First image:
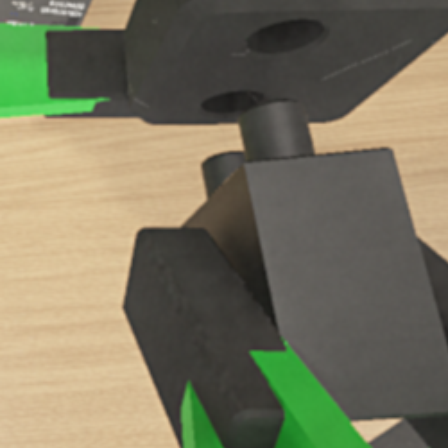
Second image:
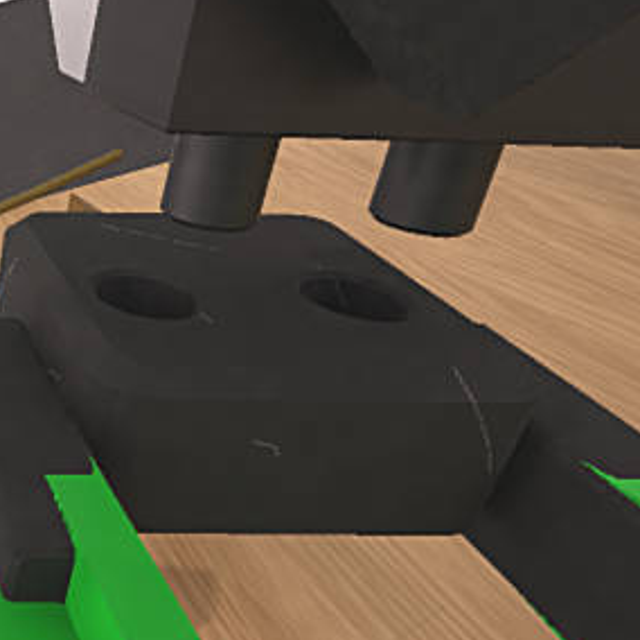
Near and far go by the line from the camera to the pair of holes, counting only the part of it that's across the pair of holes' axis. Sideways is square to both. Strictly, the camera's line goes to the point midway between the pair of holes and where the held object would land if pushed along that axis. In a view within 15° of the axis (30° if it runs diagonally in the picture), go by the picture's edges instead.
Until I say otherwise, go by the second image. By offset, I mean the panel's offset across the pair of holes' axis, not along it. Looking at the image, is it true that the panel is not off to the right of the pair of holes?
No

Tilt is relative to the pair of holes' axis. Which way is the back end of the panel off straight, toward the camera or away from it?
Away from the camera, by 5°.

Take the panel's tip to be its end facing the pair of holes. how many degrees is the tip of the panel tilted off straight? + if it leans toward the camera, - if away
+5°

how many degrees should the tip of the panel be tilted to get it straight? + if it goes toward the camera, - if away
-5°
